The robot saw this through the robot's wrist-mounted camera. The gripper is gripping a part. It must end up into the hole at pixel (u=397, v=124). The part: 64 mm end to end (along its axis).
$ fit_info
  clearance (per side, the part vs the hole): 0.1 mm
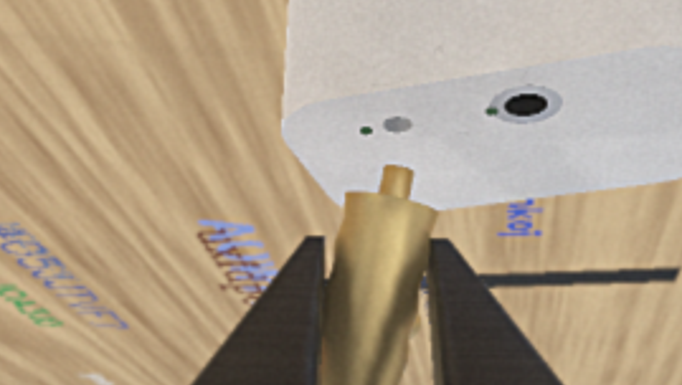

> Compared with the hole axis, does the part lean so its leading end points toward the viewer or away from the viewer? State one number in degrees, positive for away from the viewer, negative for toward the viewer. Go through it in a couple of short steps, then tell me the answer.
If it were straight, the part would be seen about 62° from end-on
It's seen about 79° from end-on
Its back end leans 79 - 62 = 17° away from the viewer, so its leading end points toward the viewer
So: -17
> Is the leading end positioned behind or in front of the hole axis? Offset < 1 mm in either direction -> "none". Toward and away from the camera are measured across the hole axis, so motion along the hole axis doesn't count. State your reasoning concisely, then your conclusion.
Leading end at (399, 168), hole at (397, 124)
Gap along the axis ≈ 13.2 mm
Pushed straight in, it lands at (399, 90)
Its miss has a component of 34.7 px toward the viewer
Scale that way ≈ 3.42 px/mm
Offset = 34.7 / 3.42 = 10.1 mm
So: In front
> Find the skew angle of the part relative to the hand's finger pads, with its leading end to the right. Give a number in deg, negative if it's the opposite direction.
11
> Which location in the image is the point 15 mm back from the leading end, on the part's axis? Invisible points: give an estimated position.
(377, 270)
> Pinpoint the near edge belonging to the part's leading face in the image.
(398, 165)
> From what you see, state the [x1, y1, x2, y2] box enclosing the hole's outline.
[382, 117, 412, 132]
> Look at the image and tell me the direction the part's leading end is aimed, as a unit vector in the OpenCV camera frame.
[0.21, -0.97, 0.11]
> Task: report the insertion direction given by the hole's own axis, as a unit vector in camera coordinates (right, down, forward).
[0.02, -0.91, 0.40]
